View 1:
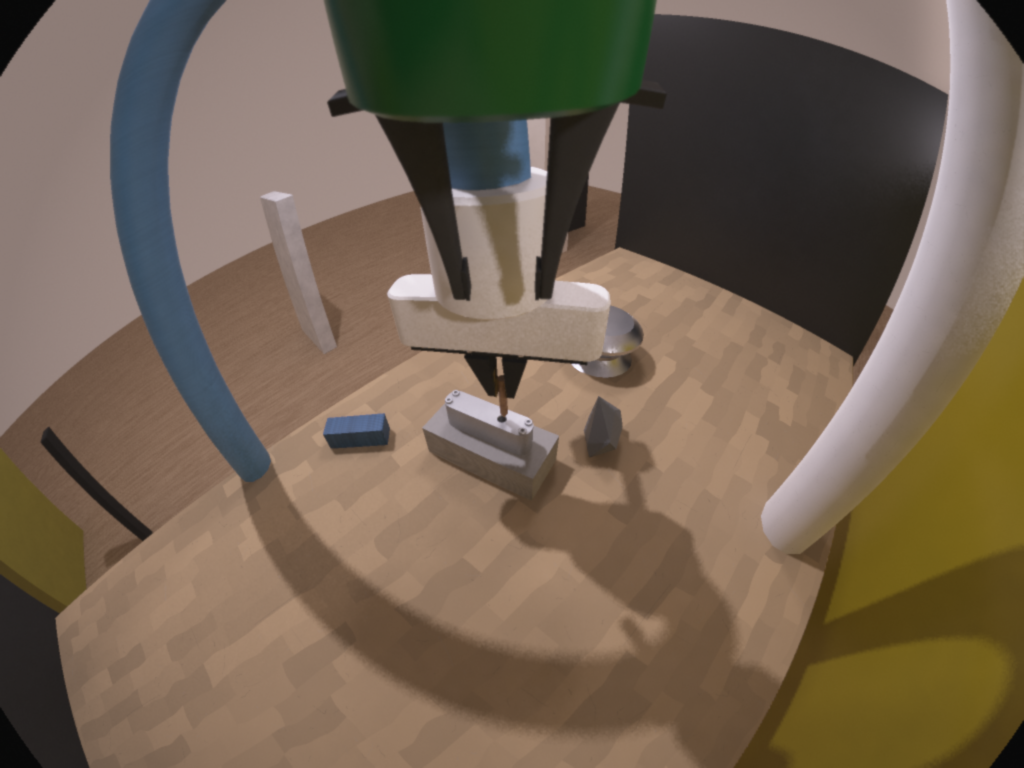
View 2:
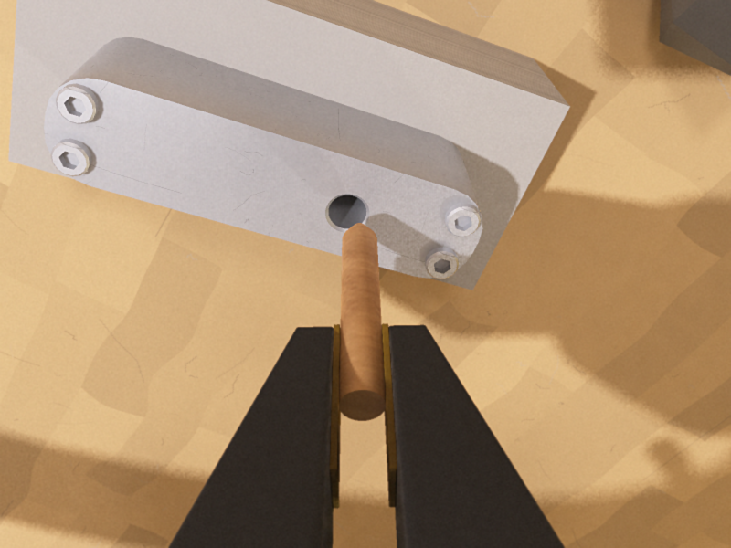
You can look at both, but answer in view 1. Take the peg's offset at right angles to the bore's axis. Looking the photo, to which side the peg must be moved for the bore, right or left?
Left

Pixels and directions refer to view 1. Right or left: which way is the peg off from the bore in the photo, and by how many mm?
Right, 2.1 mm

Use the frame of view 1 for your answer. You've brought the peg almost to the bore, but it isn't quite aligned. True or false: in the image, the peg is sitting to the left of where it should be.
False

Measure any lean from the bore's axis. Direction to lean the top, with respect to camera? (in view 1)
Away from the camera.

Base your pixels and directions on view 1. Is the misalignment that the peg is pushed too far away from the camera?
No

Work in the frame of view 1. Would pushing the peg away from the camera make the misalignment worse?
No
